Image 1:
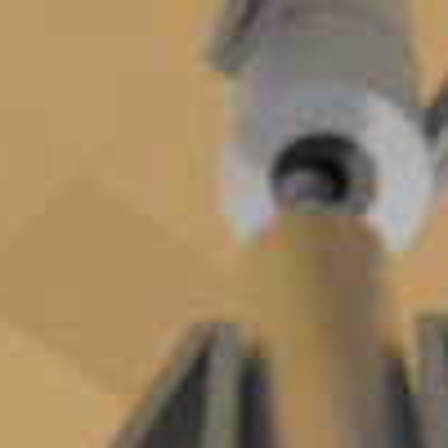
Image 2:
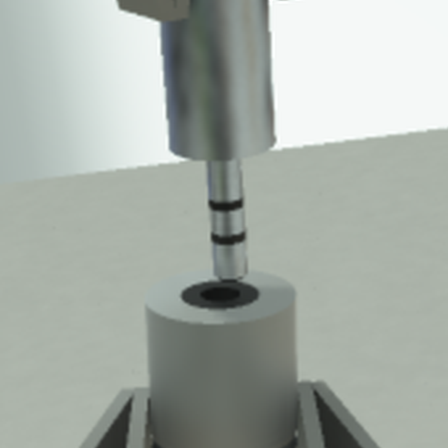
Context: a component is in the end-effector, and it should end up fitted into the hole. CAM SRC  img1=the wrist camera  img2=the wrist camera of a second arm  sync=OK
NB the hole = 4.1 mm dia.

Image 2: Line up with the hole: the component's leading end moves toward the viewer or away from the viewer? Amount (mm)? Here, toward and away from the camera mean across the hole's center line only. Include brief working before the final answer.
Image 2: leading end at (231, 277), hole at (220, 294)
Image 1: leading end at (306, 188), hole at (324, 182)
Let g be the gap along the axis, d the offset away from image 2's camera, and s the offset to the right in image 2
s ≈ 1.2 mm
In image 2 it looks 1.7 mm out along the axis: 0.93 g + 0.36 d = 1.7
In image 1 it looks 0.5 mm out along the axis: 0.41 g + 0.76 d - 0.51 s = 0.5
Solving: g = 1.6 mm, d = 0.6 mm
Answer: 0.6 mm toward
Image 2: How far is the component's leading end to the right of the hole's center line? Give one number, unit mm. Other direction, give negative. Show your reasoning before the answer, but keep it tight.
Leading end at (231, 277), hole at (220, 294)
Gap along the axis ≈ 1.6 mm
Pushed straight in, it lands at (231, 292)
Its miss has a component of 11.6 px to the right
Scale that way ≈ 9.85 px/mm
Offset = 11.6 / 9.85 = 1.2 mm
Answer: 1.2
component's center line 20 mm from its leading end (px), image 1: (318, 316)
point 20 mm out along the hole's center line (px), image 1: (325, 307)
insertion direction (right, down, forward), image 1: [-0.01, -0.41, 0.91]
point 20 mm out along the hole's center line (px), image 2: (214, 101)
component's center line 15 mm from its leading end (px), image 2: (221, 134)
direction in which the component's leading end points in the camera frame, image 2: [0.07, 0.91, 0.41]
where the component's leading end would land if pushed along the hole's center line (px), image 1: (306, 179)
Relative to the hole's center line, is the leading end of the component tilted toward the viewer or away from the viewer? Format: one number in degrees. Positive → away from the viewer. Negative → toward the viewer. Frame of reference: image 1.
0
